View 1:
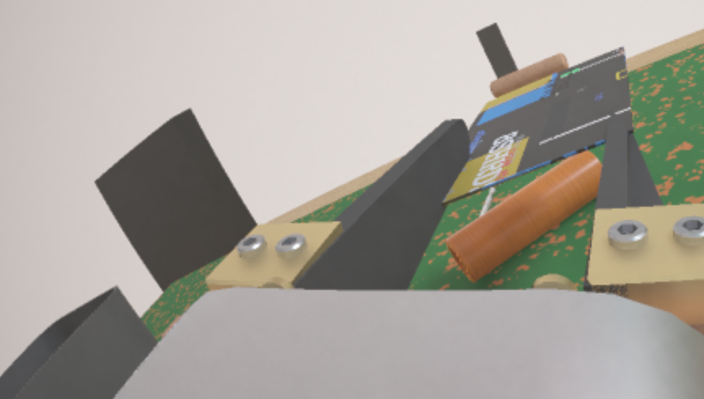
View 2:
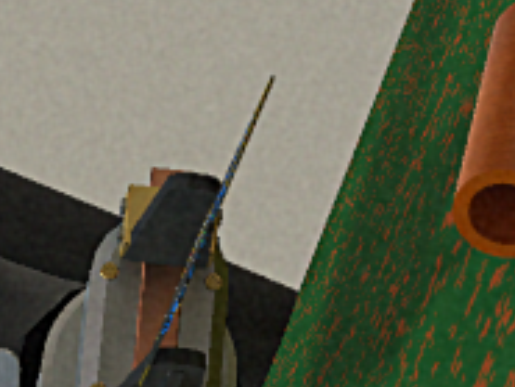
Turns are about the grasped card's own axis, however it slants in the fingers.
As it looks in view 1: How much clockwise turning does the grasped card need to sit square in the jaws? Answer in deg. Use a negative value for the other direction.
17
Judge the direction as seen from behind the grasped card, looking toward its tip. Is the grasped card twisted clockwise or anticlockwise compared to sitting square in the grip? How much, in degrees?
17° anticlockwise
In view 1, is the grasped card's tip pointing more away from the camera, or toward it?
Away
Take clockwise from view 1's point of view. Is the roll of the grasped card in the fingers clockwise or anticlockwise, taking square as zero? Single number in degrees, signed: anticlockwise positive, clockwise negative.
17
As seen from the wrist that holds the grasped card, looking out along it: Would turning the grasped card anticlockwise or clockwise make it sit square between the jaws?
Clockwise
